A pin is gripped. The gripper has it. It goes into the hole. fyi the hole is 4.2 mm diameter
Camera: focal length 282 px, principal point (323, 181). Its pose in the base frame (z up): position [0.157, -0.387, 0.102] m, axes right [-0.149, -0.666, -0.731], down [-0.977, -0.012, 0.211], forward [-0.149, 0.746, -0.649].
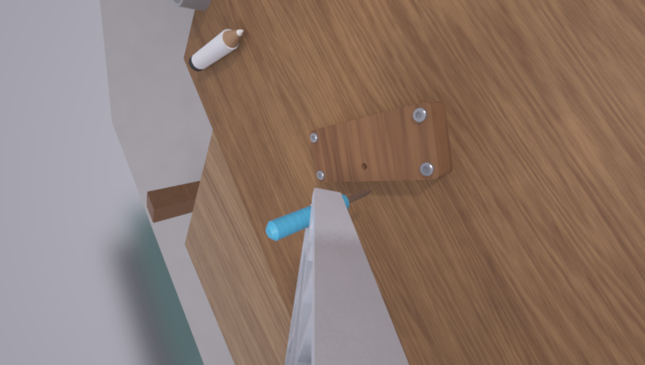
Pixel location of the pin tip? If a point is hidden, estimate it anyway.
(371, 190)
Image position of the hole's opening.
(364, 166)
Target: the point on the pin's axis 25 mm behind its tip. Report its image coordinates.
(339, 203)
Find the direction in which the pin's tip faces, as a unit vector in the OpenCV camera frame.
[0.75, -0.25, 0.61]
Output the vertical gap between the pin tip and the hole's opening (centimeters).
1.07
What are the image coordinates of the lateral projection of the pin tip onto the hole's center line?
(352, 169)
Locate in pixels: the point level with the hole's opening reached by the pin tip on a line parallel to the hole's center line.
(383, 186)
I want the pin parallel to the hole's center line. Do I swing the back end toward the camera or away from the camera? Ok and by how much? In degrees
3° toward
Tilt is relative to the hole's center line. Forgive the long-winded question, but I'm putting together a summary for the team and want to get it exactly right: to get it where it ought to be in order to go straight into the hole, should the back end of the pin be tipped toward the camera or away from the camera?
Toward
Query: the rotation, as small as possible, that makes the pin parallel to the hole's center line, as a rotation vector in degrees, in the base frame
[3, 2, 0]
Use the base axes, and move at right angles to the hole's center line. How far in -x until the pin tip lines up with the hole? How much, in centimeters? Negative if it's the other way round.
-1.19
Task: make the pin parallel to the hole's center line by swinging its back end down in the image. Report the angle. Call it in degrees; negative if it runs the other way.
-1
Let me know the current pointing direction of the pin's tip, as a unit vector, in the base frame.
[0.04, -0.05, -1.00]
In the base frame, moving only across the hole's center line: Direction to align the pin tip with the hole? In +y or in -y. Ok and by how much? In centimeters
1.23 cm +y
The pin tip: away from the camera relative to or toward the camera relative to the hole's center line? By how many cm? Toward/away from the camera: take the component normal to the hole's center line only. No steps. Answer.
0.90 cm toward
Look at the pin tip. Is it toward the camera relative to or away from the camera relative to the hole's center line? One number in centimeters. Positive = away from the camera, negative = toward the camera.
-0.90
